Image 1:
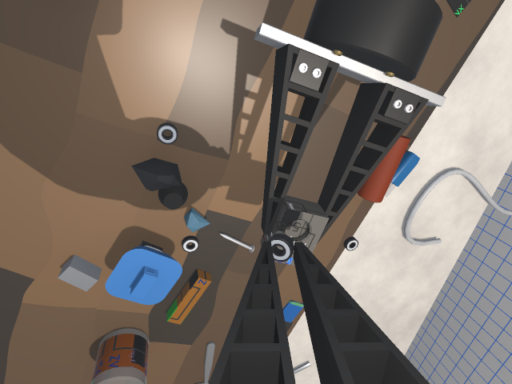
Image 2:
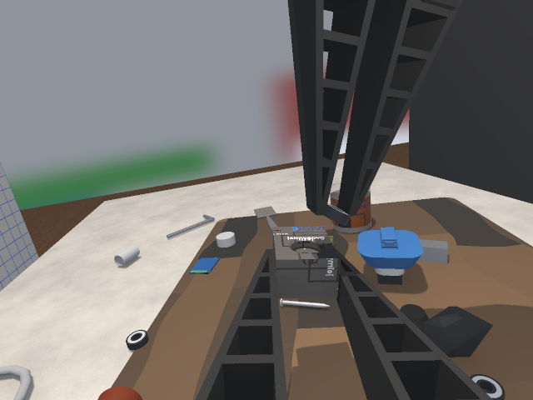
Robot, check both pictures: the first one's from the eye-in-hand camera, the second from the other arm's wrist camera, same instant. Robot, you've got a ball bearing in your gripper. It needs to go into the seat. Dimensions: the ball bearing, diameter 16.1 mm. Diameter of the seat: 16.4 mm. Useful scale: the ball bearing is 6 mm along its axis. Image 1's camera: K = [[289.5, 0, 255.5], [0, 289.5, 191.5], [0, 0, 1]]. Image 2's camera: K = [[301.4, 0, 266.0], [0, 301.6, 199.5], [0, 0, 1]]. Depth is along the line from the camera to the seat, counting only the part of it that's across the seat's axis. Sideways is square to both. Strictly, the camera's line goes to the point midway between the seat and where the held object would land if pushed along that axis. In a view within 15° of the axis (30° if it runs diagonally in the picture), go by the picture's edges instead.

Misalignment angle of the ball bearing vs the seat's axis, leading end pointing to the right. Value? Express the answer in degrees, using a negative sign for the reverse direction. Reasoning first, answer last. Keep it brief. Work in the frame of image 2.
Leading end at x=331, y=218
10 mm back along its center line: x=340, y=201
If it were straight, that would be at x=332, y=199
The difference has a component of 8.6 px to the right
At about 2.01 px/mm, that's 8.6 / 2.01 = 4.3 mm
Its back end leans asin(4.3 / 10) = 25° that way, so its leading end points to the left
So: -25
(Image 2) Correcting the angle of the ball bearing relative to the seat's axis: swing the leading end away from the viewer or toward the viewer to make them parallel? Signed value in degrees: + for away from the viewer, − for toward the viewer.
12
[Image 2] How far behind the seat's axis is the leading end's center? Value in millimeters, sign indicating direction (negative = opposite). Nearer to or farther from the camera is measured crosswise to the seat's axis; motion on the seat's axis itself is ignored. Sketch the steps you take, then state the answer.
Image 2: leading end at x=331, y=218, seat at x=306, y=245
Image 1: leading end at x=281, y=245, seat at x=297, y=231
Let g be the gap along the axis, d the offset away from image 2's camera, and s the offset to the right in image 2
s ≈ 12.0 mm
In image 2 it looks 14.8 mm out along the axis: 0.9 g + 0.43 d - 0.02 s = 14.8
In image 1 it looks -12.5 mm across the axis (right is positive): -0.82 d - 0.57 s = -12.5
Solving: g = 13.4 mm, d = 6.9 mm
So: 6.9
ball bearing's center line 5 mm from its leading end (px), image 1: x=278, y=249
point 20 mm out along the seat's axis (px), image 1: x=306, y=250
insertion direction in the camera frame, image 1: [-0.13, -0.42, 0.90]
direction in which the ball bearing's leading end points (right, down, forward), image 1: [0.35, -0.35, 0.87]
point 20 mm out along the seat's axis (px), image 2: x=308, y=208
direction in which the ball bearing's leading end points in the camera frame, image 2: [-0.45, 0.88, 0.15]
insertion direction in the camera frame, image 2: [0.00, 0.96, 0.30]
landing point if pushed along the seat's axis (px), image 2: x=329, y=241
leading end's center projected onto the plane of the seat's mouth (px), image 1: x=276, y=233
